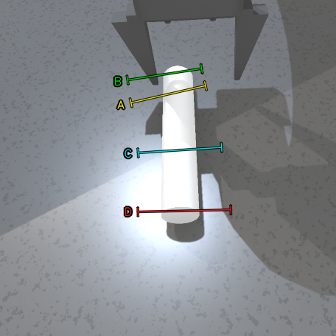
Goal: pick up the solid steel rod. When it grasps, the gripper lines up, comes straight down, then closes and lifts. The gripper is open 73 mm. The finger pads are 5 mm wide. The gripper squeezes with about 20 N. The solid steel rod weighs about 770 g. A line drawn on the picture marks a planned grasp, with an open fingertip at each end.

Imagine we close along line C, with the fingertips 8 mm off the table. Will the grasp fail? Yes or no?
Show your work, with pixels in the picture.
Open fingertips: (138, 152) and (221, 147)
Way in: clear.
The fingers overlap it by 21 mm from their tips.
Width at the pads: 28 mm
Once gripped, the pads press on it head-on.
Weight: about 770 g
Center of mass: (179, 137), 9 mm horizontally from the middle of where it's gripped
The pads can hold that.
Answer: No
